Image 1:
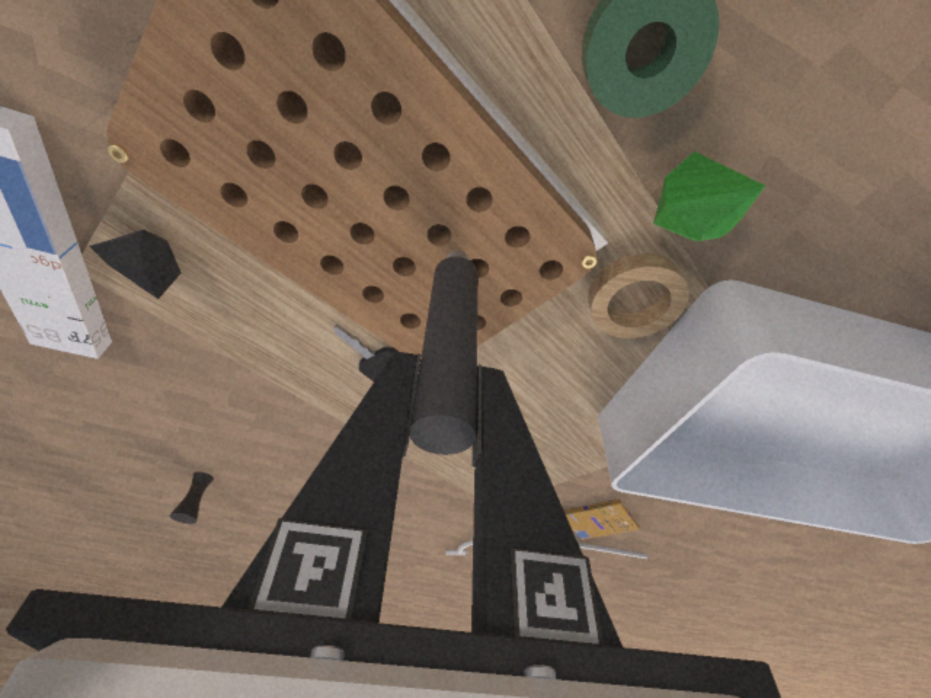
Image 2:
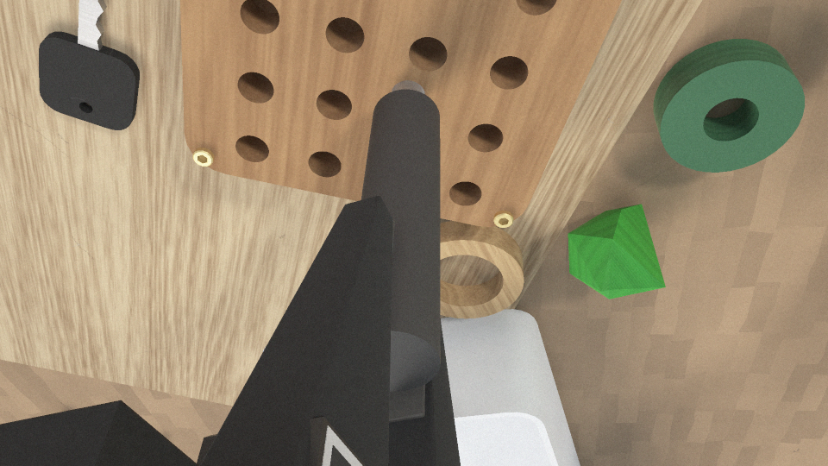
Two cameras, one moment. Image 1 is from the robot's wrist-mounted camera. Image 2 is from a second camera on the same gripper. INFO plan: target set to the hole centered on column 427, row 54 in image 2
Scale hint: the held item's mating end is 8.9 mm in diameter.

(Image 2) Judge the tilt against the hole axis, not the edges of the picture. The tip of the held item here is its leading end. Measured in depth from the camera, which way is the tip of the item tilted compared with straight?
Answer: Away from the camera
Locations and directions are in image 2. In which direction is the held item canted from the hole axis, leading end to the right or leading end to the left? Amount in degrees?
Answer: left, 2°
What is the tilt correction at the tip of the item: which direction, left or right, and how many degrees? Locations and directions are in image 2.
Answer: Right, 2°
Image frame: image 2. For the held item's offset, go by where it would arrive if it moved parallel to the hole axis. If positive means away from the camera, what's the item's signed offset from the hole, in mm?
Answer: +12 mm
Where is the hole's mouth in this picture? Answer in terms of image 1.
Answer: (439, 235)
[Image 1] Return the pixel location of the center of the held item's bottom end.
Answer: (457, 259)
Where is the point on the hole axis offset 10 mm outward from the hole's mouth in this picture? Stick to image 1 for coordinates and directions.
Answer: (437, 250)
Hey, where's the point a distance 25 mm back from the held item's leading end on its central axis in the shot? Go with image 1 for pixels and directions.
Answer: (454, 298)
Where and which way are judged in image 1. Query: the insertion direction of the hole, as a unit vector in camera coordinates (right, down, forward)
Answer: [0.04, -0.72, 0.69]
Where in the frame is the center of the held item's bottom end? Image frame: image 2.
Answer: (408, 94)
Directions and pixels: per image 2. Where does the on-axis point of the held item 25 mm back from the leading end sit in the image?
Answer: (404, 153)
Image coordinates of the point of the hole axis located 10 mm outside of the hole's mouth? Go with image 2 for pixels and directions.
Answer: (425, 76)
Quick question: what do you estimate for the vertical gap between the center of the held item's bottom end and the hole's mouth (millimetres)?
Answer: 1 mm
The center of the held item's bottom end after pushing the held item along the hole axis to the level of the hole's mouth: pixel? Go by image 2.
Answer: (408, 93)
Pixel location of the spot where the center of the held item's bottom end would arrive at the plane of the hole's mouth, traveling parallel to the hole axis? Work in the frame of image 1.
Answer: (457, 258)
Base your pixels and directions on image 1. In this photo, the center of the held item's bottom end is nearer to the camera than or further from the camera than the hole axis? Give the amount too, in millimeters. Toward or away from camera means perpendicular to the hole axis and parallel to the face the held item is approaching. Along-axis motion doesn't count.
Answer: further, 9 mm
